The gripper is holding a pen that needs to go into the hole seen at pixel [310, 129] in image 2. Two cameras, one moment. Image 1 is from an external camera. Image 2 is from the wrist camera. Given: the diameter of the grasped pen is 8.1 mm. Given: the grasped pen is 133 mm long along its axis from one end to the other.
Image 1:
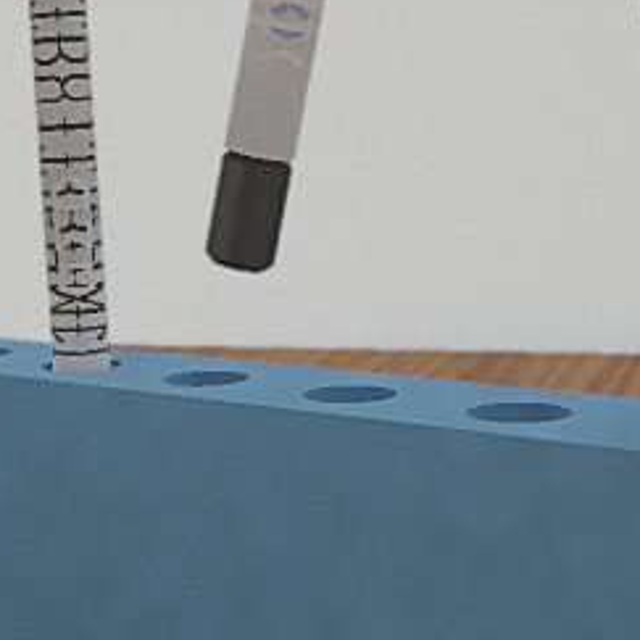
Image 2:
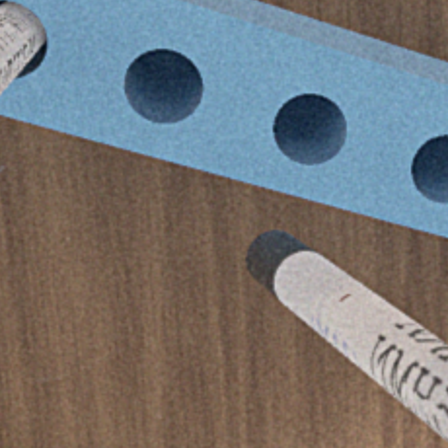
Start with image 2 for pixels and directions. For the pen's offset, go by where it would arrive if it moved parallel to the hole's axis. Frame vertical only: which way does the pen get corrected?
Toward the top
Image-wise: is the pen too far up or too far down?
Too far down
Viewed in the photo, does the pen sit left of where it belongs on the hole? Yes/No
Yes
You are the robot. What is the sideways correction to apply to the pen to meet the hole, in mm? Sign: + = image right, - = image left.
+8 mm
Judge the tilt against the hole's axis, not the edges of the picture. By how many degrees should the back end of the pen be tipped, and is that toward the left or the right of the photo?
15°, toward the left.
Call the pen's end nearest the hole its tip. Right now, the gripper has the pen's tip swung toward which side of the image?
Left
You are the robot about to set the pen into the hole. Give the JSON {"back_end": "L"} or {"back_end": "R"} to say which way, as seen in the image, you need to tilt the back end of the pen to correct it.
{"back_end": "L"}
